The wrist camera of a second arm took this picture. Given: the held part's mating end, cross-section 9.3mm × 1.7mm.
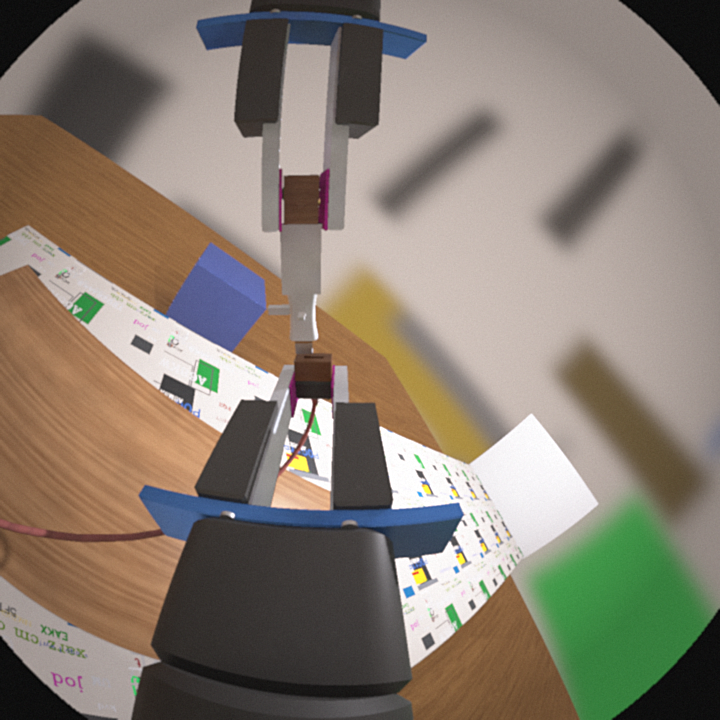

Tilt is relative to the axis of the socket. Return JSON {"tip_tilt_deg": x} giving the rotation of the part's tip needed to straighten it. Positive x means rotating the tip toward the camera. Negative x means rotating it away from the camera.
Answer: {"tip_tilt_deg": 10}
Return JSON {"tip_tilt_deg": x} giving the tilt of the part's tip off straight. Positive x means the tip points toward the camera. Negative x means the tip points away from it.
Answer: {"tip_tilt_deg": -10}
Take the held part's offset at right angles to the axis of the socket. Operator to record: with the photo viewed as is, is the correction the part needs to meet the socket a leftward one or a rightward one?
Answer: Rightward
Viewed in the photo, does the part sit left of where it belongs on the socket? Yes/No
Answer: Yes
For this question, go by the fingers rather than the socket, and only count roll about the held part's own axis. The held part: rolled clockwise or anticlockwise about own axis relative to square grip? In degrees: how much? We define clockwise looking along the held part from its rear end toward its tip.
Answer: Can't tell exactly from this view: somewhere between 29 deg clockwise and 1 deg clockwise. I'd look again from closer, or from another side.
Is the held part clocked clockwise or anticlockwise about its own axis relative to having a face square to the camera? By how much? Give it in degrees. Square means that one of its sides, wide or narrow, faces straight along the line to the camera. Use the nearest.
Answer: Hard to tell from this view: somewhere between 8 deg clockwise and 20 deg anticlockwise. A closer look or another angle would help.
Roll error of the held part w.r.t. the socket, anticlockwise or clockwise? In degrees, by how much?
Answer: Can't tell exactly from this view: somewhere between 19 deg clockwise and 9 deg anticlockwise. A closer look or another angle would help.
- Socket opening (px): (313, 357)
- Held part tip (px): (304, 353)
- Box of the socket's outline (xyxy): [303, 355, 323, 358]
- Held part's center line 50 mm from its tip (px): (301, 261)
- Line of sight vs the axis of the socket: 68 deg
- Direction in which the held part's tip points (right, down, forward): [-0.05, 0.84, 0.54]
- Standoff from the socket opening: 0.002 m
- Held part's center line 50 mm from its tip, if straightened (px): (302, 259)
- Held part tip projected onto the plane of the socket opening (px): (304, 356)
